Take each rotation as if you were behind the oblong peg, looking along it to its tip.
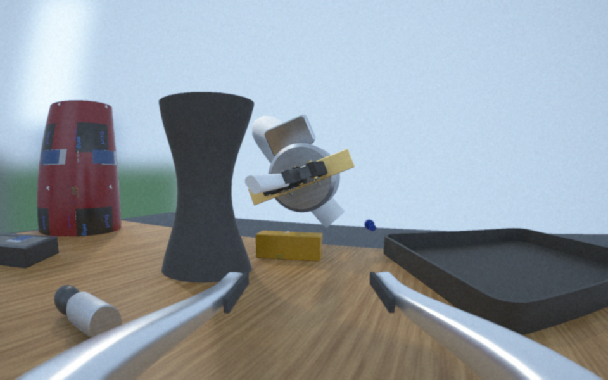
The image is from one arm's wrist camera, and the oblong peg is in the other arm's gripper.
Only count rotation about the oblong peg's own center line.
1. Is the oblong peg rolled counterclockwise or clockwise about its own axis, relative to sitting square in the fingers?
Clockwise
